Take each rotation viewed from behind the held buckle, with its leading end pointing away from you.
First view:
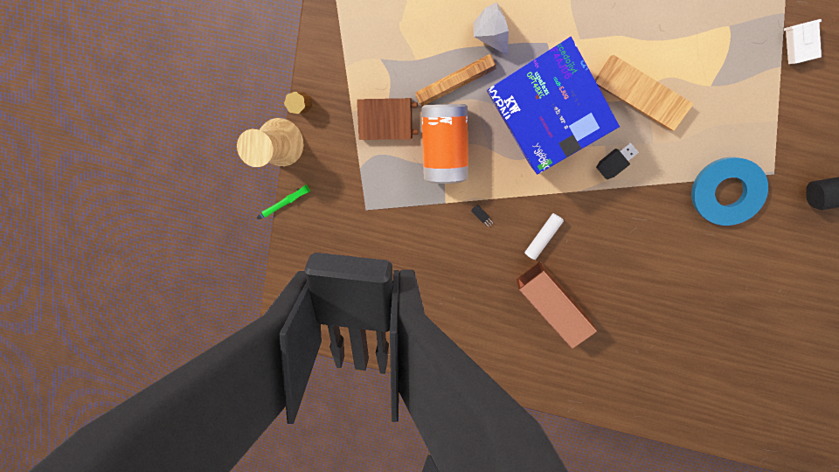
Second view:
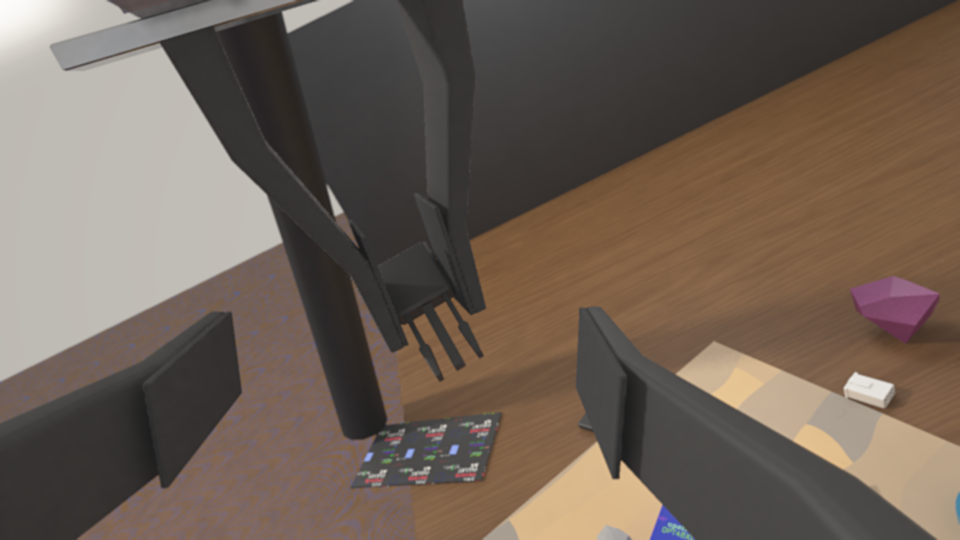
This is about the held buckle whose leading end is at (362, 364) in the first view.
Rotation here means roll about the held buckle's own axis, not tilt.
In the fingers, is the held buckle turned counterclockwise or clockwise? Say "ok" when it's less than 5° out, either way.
Clockwise
